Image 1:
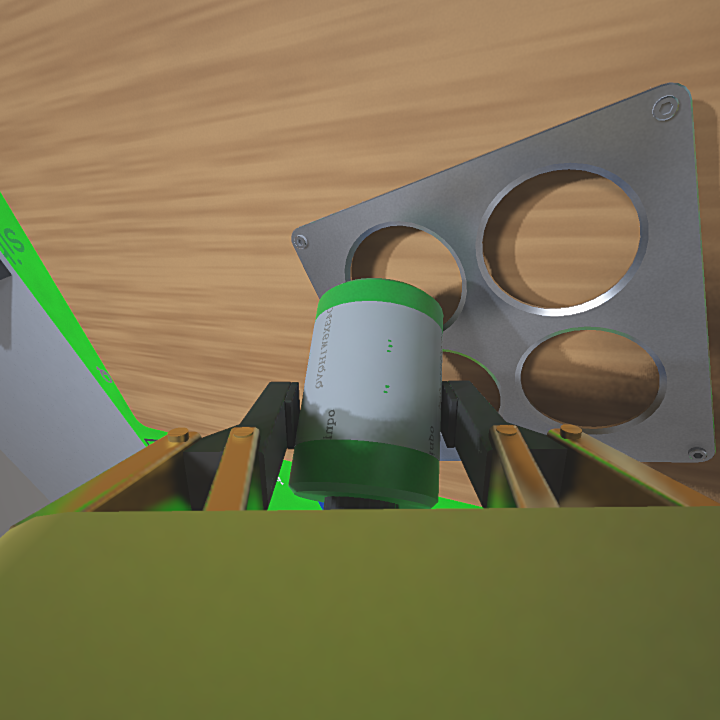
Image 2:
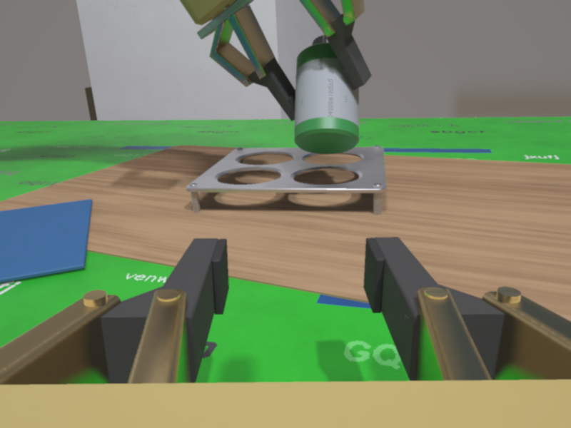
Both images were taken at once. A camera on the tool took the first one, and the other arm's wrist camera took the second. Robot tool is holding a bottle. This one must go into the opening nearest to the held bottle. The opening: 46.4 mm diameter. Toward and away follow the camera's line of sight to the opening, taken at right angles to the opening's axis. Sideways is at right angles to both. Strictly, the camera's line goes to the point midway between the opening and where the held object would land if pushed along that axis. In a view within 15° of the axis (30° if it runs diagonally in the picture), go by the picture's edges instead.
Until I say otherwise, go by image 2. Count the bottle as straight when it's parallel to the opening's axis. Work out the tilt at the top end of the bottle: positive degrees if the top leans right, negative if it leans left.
+2°

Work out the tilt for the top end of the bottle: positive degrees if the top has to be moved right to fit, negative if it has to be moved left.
-2°

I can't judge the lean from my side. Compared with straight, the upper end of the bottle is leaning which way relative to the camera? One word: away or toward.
away

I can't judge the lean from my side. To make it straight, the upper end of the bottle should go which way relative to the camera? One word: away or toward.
toward

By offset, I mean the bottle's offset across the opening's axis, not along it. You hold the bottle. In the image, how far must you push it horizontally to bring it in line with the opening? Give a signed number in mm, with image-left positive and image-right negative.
+0.7 mm
